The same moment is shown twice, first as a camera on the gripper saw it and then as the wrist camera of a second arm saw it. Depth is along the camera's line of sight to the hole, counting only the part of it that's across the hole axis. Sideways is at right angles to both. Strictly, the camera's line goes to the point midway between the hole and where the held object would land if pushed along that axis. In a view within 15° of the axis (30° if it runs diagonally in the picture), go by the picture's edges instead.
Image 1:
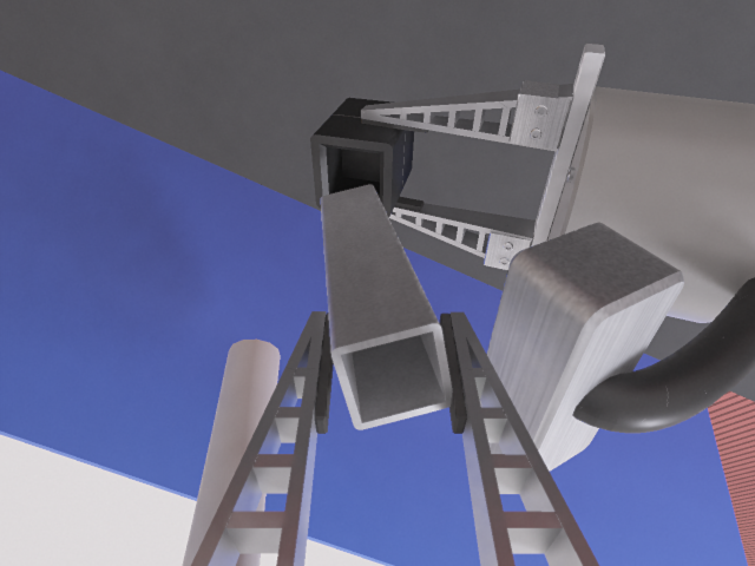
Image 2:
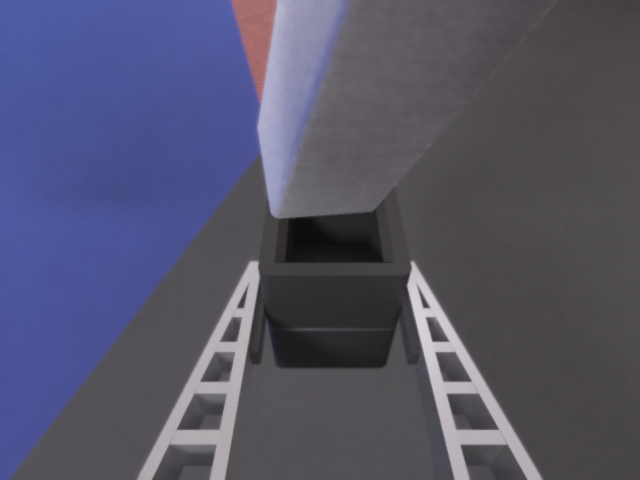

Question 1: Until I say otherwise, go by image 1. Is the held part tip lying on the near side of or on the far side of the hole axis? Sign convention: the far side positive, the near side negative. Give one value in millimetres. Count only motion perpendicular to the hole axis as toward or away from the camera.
+0.1
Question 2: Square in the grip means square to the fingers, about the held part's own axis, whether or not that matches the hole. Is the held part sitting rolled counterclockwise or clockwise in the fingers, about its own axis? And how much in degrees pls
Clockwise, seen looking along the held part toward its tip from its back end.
Counterclockwise, 13°
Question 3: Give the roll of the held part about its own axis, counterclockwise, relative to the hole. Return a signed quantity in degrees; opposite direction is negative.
+14
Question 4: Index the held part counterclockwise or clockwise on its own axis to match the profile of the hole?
Clockwise
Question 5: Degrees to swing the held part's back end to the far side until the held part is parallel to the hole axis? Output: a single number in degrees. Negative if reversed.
+24
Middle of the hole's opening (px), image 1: (351, 178)
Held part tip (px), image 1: (352, 216)
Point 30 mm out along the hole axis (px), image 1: (326, 218)
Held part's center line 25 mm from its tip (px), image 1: (359, 240)
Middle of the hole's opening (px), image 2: (333, 221)
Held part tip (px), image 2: (316, 166)
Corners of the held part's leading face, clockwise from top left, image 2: (256, 121), (354, 121), (377, 211), (271, 219)
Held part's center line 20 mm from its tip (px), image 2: (350, 92)
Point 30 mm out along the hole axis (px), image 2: (337, 101)
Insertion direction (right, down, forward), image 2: [0.00, 0.69, 0.72]
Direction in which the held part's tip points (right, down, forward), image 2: [-0.24, 0.35, 0.90]
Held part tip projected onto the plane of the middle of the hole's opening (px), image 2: (317, 242)
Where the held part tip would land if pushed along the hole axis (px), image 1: (368, 189)
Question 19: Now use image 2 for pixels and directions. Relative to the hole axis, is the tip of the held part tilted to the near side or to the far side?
Far side
